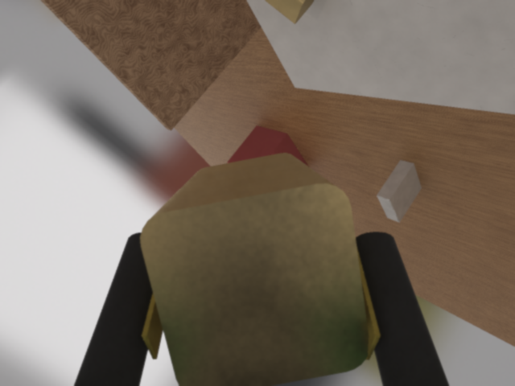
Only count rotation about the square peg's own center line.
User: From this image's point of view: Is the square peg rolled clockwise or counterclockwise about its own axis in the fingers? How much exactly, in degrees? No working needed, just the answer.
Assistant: 10 degrees counterclockwise
